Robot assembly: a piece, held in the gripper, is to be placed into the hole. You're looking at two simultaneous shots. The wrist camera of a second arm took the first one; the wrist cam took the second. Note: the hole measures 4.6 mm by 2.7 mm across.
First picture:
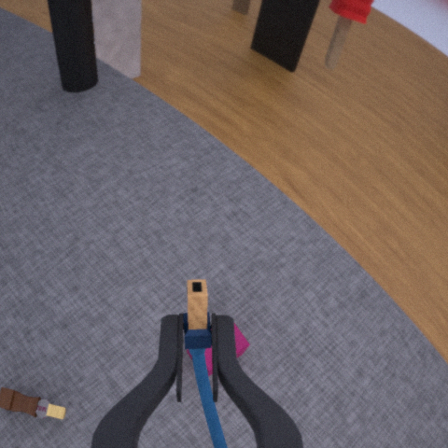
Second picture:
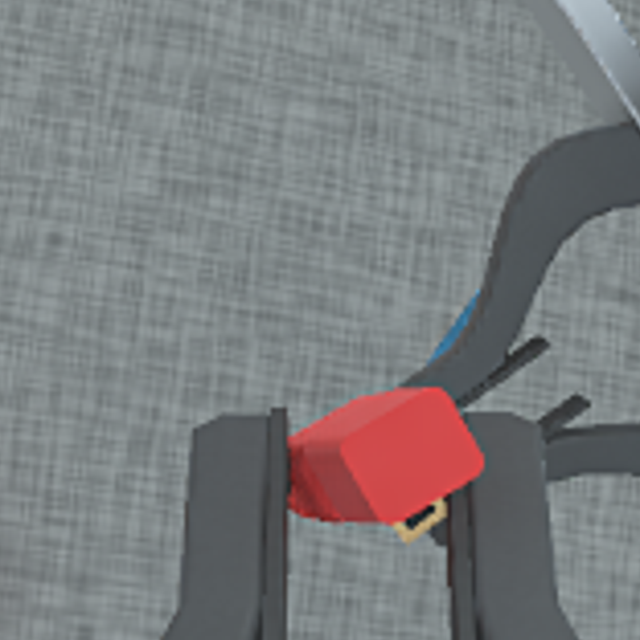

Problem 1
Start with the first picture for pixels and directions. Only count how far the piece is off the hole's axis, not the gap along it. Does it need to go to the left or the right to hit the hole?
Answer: left

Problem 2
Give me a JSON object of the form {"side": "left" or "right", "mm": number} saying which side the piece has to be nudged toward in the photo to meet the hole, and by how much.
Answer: {"side": "left", "mm": 28.0}

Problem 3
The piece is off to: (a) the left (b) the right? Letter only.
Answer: b

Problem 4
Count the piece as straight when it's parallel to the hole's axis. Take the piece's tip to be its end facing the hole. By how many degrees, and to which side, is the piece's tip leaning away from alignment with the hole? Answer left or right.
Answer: 8 degrees, left

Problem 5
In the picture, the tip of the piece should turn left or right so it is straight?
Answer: right

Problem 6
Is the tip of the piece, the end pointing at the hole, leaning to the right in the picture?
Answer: No

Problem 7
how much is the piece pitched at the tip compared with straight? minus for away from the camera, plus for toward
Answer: -12°

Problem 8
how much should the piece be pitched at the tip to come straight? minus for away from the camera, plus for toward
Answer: +12°

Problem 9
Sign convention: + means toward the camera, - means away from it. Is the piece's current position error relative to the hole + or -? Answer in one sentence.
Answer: The error is -.

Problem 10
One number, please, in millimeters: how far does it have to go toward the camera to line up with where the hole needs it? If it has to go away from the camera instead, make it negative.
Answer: +5.8 mm
